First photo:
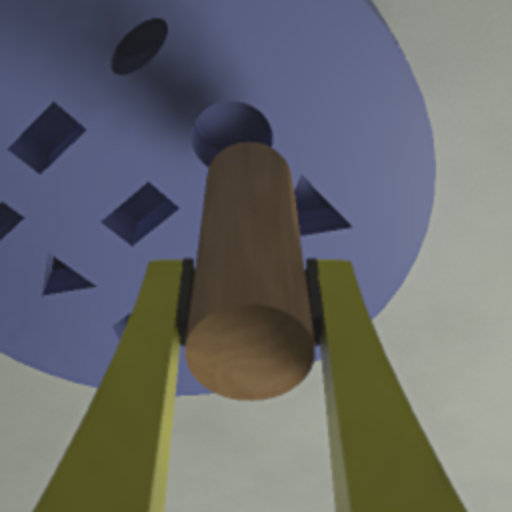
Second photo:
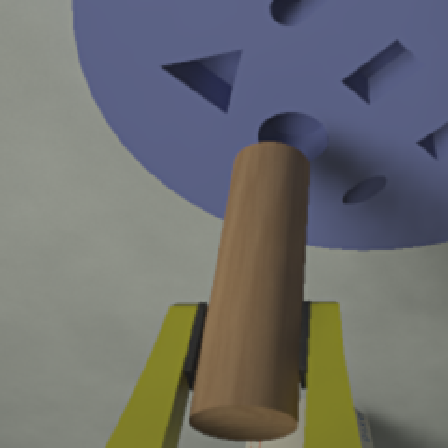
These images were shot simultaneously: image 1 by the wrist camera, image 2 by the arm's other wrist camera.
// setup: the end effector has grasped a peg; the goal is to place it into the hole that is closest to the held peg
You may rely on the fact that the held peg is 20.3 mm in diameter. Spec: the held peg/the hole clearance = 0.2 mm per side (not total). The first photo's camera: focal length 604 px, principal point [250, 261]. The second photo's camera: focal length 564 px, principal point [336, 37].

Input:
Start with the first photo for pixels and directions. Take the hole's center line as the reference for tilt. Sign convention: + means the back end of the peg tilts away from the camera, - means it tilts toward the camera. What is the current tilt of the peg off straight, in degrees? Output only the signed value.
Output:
-5

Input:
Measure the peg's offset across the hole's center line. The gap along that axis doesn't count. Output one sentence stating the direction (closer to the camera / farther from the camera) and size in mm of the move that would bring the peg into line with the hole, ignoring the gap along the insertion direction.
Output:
Move it 3.5 mm closer to the camera.

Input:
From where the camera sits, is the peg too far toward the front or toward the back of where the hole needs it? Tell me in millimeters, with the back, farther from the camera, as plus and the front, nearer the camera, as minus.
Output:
+3.5 mm
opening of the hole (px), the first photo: [232, 139]
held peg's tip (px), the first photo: [249, 182]
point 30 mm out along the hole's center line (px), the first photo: [229, 208]
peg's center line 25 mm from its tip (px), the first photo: [249, 238]
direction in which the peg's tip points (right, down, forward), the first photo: [0.00, -0.56, 0.83]
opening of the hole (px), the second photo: [292, 138]
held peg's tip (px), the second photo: [272, 166]
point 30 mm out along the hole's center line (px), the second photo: [284, 224]
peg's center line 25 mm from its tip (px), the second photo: [262, 253]
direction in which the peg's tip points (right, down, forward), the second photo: [0.00, -0.64, 0.77]
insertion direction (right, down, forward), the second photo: [0.00, -0.56, 0.83]
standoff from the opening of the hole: 14.1 mm
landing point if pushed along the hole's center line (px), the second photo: [277, 129]
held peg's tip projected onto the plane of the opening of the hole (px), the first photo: [249, 152]

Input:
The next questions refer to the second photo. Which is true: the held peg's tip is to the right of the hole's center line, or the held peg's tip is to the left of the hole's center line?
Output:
left

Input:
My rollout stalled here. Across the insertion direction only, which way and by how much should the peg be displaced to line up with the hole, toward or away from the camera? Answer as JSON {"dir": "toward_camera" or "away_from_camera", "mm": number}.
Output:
{"dir": "away_from_camera", "mm": 2.8}
